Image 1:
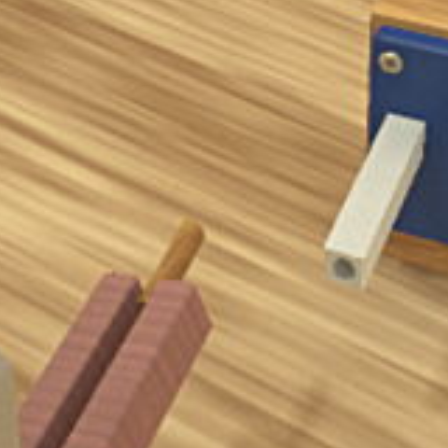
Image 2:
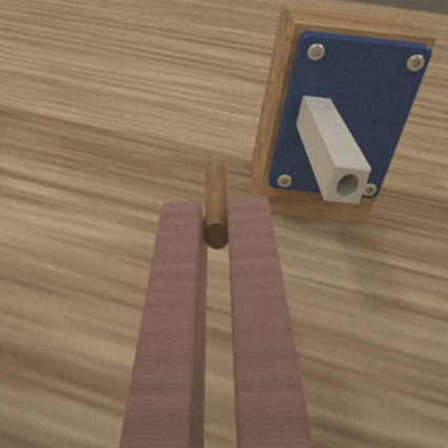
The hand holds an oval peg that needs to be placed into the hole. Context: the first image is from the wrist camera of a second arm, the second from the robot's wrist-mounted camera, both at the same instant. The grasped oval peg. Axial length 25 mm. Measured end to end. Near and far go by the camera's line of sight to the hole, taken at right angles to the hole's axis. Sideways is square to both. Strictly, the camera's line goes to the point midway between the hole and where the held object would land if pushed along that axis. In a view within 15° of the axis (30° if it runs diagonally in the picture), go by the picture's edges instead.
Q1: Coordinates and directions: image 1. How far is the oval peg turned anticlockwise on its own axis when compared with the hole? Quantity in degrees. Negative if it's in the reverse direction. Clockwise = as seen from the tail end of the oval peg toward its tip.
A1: 12.4
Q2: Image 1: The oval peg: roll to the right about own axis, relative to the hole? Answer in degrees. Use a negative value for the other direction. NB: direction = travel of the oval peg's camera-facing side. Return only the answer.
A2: -12.4
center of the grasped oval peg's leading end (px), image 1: (193, 231)
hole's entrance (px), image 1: (343, 269)
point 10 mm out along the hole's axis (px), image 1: (328, 302)
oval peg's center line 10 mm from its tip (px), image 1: (176, 262)
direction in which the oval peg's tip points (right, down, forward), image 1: [0.32, -0.79, 0.53]
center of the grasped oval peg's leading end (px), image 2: (215, 170)
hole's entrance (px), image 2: (347, 185)
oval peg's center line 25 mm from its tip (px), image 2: (216, 236)
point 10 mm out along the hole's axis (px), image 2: (358, 209)
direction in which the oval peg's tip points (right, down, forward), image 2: [0.03, -0.50, 0.87]
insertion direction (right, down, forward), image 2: [0.04, -0.49, 0.87]
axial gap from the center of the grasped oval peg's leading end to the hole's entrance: 1.9 mm
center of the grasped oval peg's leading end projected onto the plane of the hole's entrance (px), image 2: (215, 166)
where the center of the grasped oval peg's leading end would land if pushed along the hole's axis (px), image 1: (197, 225)
